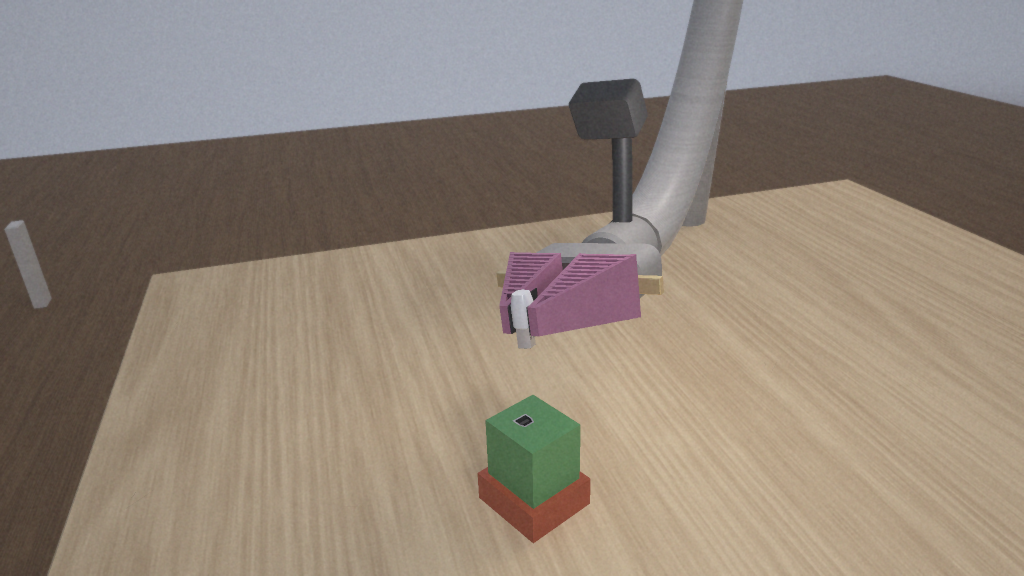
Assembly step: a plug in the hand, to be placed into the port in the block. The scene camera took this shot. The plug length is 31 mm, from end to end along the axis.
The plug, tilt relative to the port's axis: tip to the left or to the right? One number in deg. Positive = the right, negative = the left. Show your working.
Tip at (527, 346)
30 mm back along its center line: (520, 293)
If it were straight, that would be at (526, 297)
The difference has a component of 5.7 px to the left
At about 1.9 px/mm, that's 5.7 / 1.9 = 3.0 mm
Its rear end leans asin(3.0 / 30) = 6° that way, so its tip points to the right
Answer: 6

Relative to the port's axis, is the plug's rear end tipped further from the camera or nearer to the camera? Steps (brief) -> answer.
If it were straight, the plug would be seen about 58° from end-on
It's seen about 69° from end-on
Its rear end leans 69 - 58 = 11° further from the camera, so its tip points nearer to the camera
Answer: Further

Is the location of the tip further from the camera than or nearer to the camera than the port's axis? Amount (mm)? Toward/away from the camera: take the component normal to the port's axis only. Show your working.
Tip at (527, 346), port at (524, 420)
Gap along the axis ≈ 59.1 mm
Pushed straight in, it lands at (529, 433)
Its miss has a component of 12.4 px nearer to the camera
Scale that way ≈ 1.07 px/mm
Offset = 12.4 / 1.07 = 11.6 mm
Answer: 11.6 mm nearer

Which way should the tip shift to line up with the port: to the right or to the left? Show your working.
Tip at (527, 346), port at (524, 420)
Gap along the axis ≈ 59.1 mm
Pushed straight in, it lands at (529, 433)
Its miss has a component of 4.7 px to the right
Scale that way ≈ 1.7 px/mm
Offset = 4.7 / 1.7 = 2.8 mm
Answer: Left

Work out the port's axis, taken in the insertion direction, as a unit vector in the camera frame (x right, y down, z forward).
[0.02, 0.89, 0.45]
